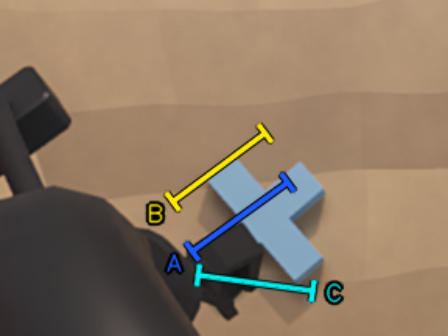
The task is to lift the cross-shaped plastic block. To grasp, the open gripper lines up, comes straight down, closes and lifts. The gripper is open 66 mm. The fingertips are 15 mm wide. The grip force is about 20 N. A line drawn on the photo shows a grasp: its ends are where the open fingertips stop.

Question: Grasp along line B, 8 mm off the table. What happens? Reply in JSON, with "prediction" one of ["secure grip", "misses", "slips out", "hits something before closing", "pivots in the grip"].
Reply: {"prediction": "secure grip"}
